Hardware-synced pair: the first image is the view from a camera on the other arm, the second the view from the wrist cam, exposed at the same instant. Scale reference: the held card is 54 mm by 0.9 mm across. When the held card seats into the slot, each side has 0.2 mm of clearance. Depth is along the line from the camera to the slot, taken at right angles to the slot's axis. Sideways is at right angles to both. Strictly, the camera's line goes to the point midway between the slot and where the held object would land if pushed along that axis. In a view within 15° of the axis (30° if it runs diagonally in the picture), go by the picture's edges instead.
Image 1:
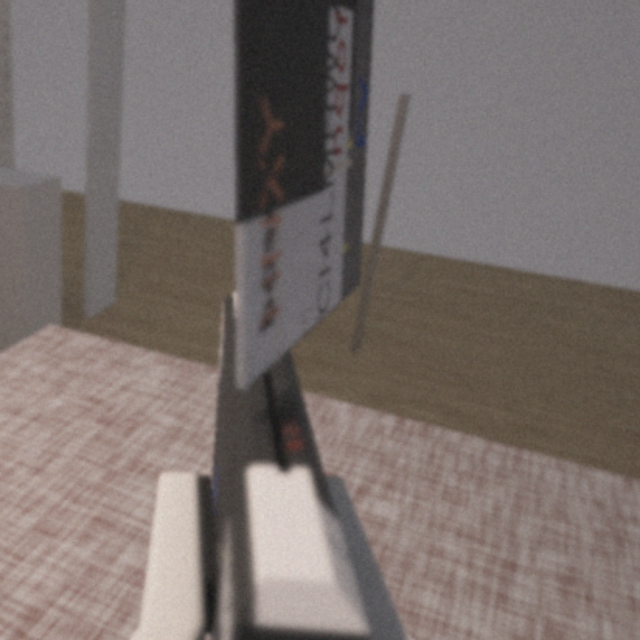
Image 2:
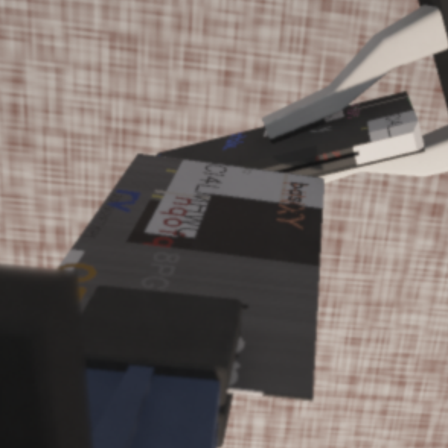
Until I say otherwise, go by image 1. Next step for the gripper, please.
Swing the held card's back end 4° to the right, pivoting on its tip. Roll it 23° anticlockwise, as seen from its back end. Move the held card 5 mm to the left and 10 mm toward the viewer. Then guide it straight in.
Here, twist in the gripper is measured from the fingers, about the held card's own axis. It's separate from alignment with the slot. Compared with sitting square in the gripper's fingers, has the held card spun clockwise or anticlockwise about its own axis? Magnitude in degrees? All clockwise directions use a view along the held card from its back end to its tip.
clockwise, 1°
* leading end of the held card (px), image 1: [311, 328]
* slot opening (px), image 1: [268, 372]
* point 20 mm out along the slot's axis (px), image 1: [282, 217]
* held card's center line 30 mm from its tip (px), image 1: [318, 97]
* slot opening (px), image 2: [269, 174]
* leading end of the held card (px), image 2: [232, 166]
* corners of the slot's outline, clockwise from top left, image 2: [186, 192], [354, 152], [355, 156], [187, 196]
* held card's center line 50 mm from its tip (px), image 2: [197, 263]
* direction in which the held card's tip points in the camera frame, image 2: [0.00, -0.48, 0.88]
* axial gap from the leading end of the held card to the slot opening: 4 mm
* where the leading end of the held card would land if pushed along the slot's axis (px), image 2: [234, 162]
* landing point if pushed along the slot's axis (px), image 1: [308, 352]
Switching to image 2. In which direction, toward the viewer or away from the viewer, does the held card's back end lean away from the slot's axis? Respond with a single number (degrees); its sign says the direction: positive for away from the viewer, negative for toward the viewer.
4
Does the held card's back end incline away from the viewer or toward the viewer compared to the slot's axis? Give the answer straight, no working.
away
